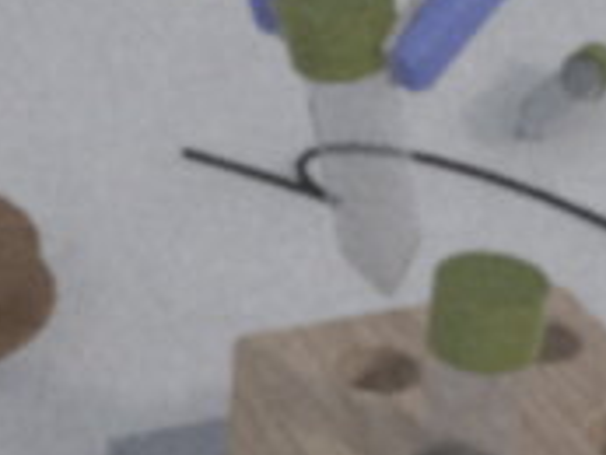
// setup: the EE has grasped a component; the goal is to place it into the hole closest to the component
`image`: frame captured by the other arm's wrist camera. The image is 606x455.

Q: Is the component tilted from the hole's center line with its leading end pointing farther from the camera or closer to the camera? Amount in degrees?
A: Farther, 15°
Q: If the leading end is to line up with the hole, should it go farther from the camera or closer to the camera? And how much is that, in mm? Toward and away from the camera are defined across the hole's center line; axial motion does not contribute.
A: Closer, 7.0 mm
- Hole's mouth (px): (377, 366)
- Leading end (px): (388, 289)
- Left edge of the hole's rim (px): (333, 361)
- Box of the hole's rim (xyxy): [333, 342, 421, 390]
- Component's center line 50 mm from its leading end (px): (346, 52)
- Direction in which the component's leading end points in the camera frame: [0.23, 0.66, 0.71]
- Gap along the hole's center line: 11.1 mm
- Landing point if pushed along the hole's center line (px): (382, 344)
